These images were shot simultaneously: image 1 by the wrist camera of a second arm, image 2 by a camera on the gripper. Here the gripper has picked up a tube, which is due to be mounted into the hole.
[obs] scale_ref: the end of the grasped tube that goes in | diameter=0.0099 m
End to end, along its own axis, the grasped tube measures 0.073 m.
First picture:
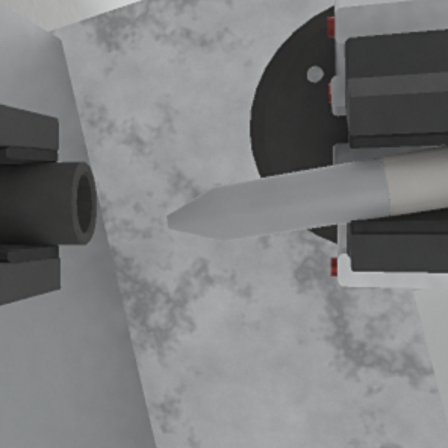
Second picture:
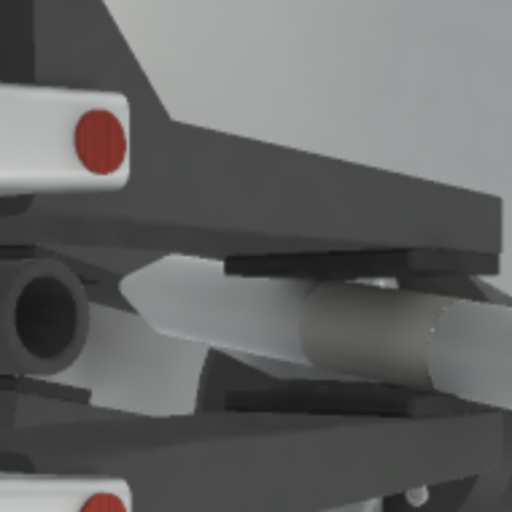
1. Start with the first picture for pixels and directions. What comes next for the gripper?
Swing the tube's tail end 9° down in the image and 6° closer to the camera, pivoting on its leading end. Move the tube 3.6 mm up in the image and 1.2 mm closer to the camera. Then push it straight in.
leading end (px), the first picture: [168, 222]
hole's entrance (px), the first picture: [86, 203]
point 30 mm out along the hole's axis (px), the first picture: [254, 200]
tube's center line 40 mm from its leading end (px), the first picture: [409, 182]
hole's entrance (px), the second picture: [49, 317]
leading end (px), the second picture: [127, 286]
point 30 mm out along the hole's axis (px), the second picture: [221, 314]
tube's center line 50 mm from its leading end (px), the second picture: [429, 342]
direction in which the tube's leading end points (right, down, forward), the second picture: [-0.74, -0.15, 0.66]
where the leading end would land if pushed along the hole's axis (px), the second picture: [45, 288]
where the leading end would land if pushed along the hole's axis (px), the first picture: [88, 222]
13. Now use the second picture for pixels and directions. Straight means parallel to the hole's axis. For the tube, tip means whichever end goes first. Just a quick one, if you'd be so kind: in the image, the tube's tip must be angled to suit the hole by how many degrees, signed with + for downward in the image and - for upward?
+8°
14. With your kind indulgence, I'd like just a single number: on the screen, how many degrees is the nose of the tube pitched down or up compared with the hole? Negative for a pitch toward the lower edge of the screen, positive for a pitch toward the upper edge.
+8°
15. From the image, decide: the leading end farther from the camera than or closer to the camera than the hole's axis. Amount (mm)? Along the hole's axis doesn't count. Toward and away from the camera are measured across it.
closer, 0.4 mm
